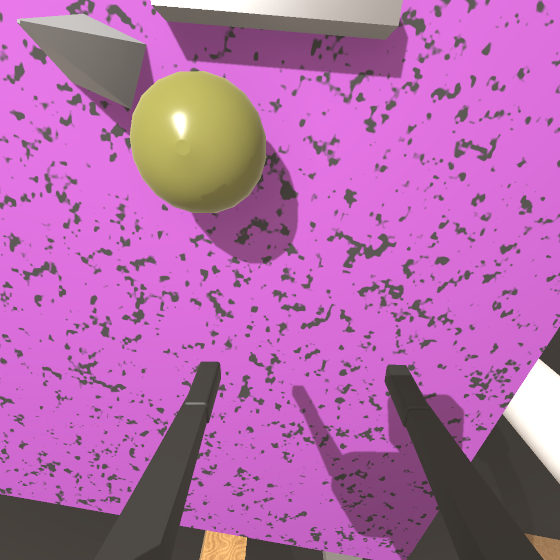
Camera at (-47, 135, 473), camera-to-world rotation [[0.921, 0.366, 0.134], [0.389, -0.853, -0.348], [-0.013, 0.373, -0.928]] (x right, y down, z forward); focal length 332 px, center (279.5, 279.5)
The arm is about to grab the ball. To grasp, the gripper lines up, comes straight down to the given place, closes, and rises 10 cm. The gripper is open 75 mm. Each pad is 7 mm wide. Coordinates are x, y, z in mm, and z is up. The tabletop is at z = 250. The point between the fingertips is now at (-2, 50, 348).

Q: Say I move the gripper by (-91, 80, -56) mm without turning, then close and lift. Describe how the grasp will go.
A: It's held firmly, and lifts cleanly.

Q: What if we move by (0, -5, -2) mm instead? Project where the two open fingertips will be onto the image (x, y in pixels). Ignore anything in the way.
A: (218, 376) and (378, 378)

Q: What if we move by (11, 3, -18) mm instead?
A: (249, 352) and (397, 354)

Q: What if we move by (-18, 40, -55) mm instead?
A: (231, 243) and (364, 245)

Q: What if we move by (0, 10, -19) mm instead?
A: (233, 332) and (384, 335)

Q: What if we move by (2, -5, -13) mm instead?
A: (226, 363) and (377, 366)

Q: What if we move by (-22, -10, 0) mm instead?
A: (168, 371) and (332, 374)

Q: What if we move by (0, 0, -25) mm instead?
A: (229, 340) and (371, 343)

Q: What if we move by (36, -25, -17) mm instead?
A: (274, 407) and (412, 410)
